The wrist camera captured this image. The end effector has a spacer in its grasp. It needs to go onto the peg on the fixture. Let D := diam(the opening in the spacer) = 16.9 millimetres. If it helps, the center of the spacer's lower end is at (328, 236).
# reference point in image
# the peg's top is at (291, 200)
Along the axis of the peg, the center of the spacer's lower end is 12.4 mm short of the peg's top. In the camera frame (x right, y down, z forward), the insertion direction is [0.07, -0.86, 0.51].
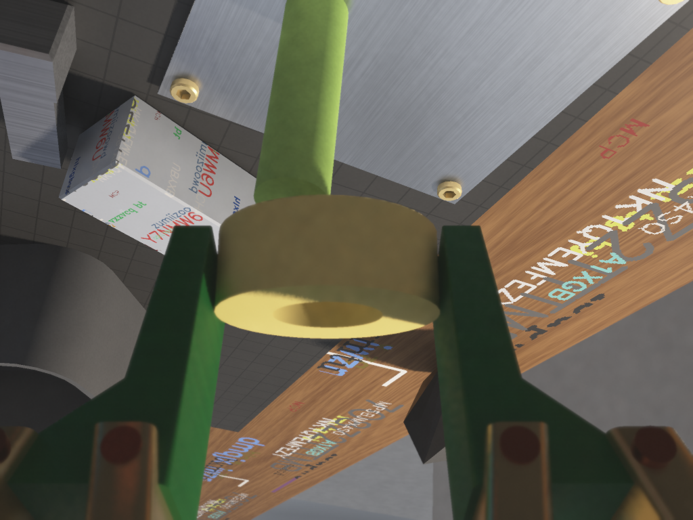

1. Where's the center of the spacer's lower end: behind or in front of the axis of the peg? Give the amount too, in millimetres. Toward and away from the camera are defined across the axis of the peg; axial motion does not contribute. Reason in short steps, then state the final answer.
Leading end at (328, 236), peg at (291, 200)
Gap along the axis ≈ 12.4 mm
Pushed straight on, it lands at (334, 174)
Its miss has a component of 31.5 px toward the viewer
Scale that way ≈ 3.43 px/mm
Offset = 31.5 / 3.43 = 9.2 mm
Answer: In front, 9.2 mm

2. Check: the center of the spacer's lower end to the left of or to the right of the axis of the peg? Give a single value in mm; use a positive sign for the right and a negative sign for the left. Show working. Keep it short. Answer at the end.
Leading end at (328, 236), peg at (291, 200)
Gap along the axis ≈ 12.4 mm
Pushed straight on, it lands at (334, 174)
Its miss has a component of 39.6 px to the right
Scale that way ≈ 5.8 px/mm
Offset = 39.6 / 5.8 = 6.8 mm
Answer: 6.8

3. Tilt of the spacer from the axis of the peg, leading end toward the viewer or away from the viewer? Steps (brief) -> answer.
If it were straight, the spacer would be seen about 58° from end-on
It's seen about 70° from end-on
Its back end leans 70 - 58 = 12° away from the viewer, so its leading end points toward the viewer
Answer: Toward

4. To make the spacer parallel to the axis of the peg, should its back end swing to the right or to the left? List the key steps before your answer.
Leading end at (328, 236)
10 mm back along its center line: (327, 296)
If it were straight, that would be at (322, 291)
The difference has a component of 6.1 px to the right
At about 6.52 px/mm, that's 6.1 / 6.52 = 0.9 mm
Its back end leans asin(0.9 / 10) = 5° that way, so its leading end points to the left
Answer: Left
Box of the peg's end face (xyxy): [253, 177, 329, 221]
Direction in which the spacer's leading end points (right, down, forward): [0.00, -0.95, 0.31]
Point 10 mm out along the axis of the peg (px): (285, 248)
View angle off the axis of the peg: 55°
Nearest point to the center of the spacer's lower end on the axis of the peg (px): (283, 260)
